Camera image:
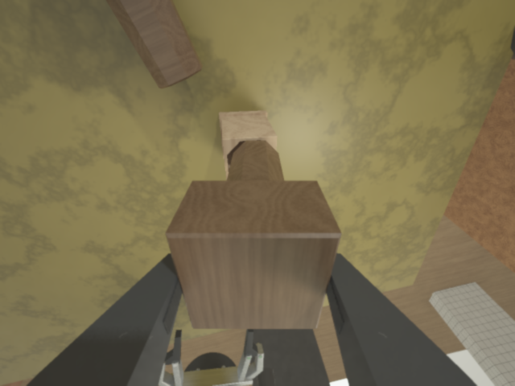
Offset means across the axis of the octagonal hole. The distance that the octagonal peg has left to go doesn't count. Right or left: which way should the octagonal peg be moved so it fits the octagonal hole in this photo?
left
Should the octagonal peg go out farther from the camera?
Yes
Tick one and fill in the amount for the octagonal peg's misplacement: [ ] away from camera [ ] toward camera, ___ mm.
Toward camera, 2 mm
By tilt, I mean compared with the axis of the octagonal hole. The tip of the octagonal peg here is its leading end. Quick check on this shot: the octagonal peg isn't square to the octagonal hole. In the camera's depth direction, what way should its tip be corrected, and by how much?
Toward the camera, 6°
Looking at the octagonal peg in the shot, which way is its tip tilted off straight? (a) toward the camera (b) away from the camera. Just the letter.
b
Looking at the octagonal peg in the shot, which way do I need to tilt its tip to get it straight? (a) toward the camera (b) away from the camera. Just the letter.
a
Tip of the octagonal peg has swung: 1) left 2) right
2
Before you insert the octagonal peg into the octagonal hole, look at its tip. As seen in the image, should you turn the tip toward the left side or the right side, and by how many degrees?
The left side, 7 degrees
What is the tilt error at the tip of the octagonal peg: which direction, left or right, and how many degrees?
Right, 7°
